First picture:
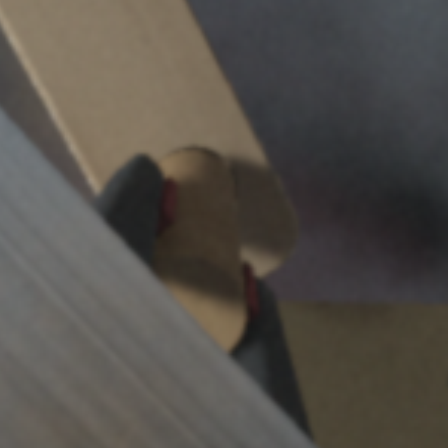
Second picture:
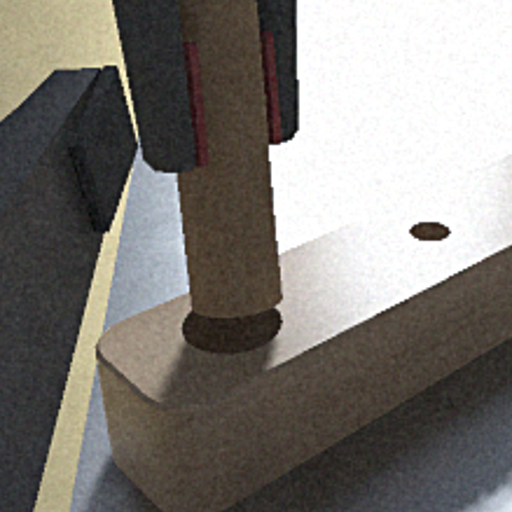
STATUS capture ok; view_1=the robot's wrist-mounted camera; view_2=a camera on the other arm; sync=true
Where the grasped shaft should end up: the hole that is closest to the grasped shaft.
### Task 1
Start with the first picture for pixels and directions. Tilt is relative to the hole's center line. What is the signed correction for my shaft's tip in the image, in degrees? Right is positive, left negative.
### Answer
-15.3°
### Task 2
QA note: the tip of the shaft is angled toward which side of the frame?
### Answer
Right
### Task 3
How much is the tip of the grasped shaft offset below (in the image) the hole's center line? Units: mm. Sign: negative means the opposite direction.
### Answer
-1.2
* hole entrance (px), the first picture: (191, 193)
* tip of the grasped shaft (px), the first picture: (191, 193)
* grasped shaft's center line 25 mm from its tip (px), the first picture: (189, 238)
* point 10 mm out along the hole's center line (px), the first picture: (206, 209)
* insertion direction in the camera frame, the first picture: [-0.25, -0.24, 0.94]
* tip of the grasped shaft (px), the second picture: (237, 301)
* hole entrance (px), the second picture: (232, 323)
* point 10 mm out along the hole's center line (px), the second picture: (228, 276)
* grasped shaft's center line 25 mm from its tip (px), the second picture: (223, 162)
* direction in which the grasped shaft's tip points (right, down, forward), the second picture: [0.03, 0.97, 0.25]
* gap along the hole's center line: 3.8 mm
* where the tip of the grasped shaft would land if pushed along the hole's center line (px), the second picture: (238, 319)
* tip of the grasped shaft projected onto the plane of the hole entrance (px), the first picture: (186, 187)
